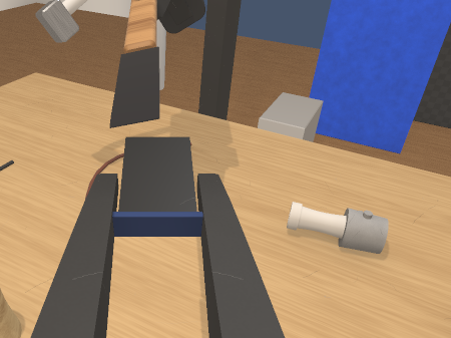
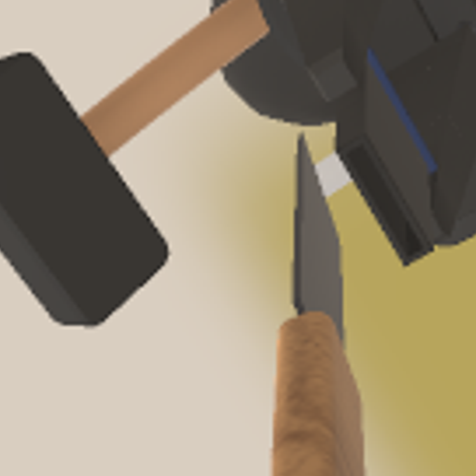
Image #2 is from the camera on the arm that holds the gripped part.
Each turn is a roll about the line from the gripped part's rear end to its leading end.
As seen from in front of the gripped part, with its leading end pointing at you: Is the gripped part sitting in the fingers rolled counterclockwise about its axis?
No
